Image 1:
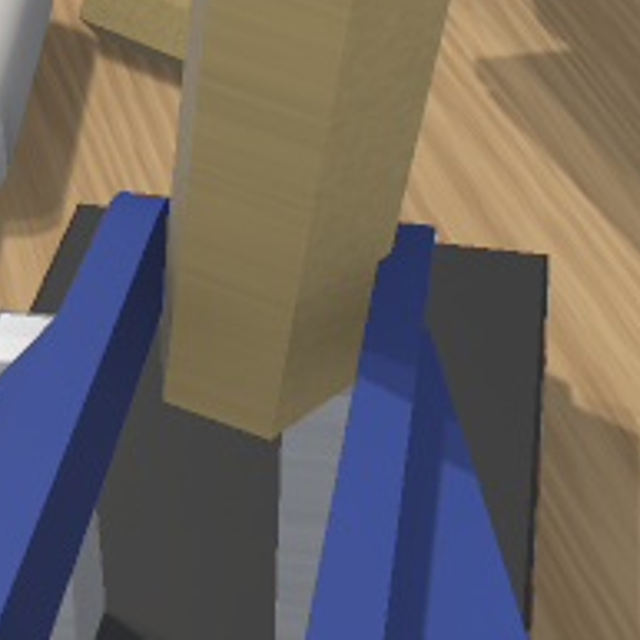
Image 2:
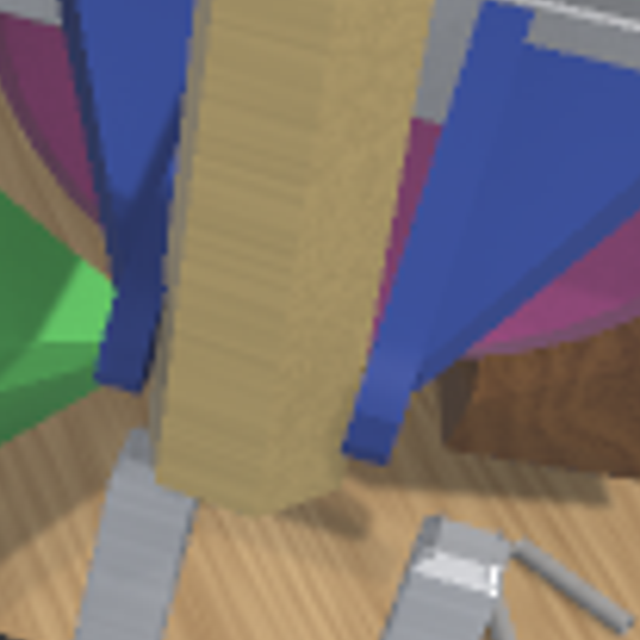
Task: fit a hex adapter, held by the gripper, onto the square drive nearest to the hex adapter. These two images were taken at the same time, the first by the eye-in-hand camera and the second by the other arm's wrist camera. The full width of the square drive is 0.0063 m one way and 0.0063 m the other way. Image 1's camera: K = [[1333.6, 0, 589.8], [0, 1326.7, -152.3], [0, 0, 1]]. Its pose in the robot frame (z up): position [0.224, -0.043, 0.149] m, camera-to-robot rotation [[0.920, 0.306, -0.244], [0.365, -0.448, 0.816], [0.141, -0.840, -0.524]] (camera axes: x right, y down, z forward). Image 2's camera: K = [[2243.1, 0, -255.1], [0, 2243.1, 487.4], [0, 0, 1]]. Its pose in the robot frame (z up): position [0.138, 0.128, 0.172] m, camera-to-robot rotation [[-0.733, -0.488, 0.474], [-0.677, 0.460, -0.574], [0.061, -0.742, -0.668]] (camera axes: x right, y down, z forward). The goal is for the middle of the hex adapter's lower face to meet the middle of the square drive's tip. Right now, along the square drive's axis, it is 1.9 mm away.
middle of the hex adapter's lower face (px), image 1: [259, 344]
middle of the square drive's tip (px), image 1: [335, 371]
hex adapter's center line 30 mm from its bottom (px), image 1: [312, 23]
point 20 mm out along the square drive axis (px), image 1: [348, 171]
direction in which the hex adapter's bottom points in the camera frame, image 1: [-0.23, 0.82, 0.52]
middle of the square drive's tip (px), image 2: [164, 452]
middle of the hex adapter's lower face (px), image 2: [242, 455]
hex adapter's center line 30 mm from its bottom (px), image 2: [297, 90]
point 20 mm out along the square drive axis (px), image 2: [219, 230]
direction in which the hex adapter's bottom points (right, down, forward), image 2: [0.02, 0.77, 0.64]
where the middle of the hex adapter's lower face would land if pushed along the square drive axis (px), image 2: [236, 475]
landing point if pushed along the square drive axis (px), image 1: [258, 361]
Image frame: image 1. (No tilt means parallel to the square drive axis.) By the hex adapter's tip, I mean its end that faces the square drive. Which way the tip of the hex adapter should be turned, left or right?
It should be turned to the right.
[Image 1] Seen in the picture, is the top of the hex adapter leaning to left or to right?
right
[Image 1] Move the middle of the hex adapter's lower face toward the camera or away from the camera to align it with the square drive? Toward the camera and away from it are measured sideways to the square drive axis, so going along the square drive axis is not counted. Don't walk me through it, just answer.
toward
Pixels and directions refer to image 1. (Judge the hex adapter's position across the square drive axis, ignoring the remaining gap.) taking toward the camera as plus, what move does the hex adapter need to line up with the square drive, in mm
+1.0 mm
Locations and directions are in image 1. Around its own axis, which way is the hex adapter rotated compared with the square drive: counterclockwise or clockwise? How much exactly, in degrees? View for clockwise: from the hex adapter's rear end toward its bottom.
clockwise, 12°
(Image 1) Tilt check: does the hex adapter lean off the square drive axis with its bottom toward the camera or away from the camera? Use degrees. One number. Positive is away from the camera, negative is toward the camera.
1
